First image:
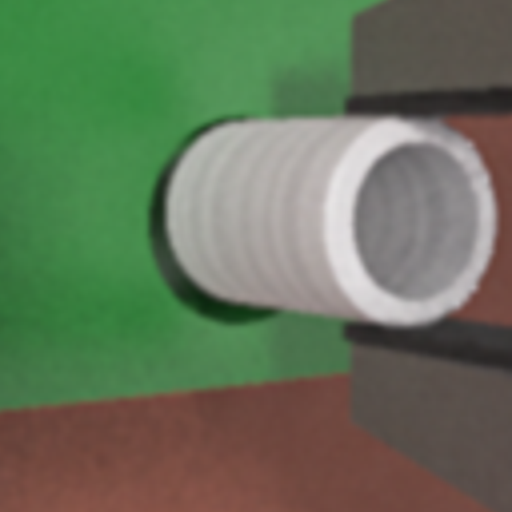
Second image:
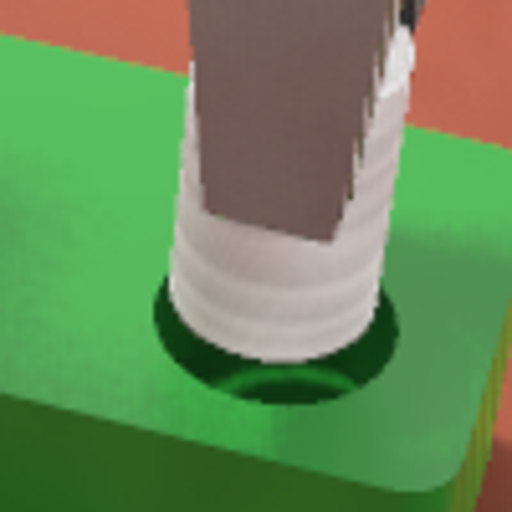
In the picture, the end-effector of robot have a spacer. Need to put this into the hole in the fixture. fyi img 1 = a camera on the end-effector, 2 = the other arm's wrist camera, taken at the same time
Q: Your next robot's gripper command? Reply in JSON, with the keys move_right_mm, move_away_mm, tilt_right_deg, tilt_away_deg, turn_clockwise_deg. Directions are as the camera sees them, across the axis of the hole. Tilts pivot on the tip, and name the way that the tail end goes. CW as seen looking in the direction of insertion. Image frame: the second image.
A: {"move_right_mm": 0.5, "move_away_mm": -1.1, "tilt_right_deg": 0, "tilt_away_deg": 0, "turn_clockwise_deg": 0}
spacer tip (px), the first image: [247, 211]
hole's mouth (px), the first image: [241, 221]
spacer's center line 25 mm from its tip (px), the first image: [406, 220]
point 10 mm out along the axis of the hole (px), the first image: [298, 224]
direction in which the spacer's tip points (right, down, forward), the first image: [-0.52, -0.05, 0.85]
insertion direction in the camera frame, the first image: [-0.52, -0.05, 0.85]
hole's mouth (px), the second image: [275, 319]
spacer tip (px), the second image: [272, 289]
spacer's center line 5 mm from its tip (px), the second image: [278, 245]
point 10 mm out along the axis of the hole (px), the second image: [287, 229]
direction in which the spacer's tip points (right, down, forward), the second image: [-0.03, 0.76, 0.65]
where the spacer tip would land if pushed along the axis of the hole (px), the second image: [270, 309]
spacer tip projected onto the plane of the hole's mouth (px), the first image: [235, 210]
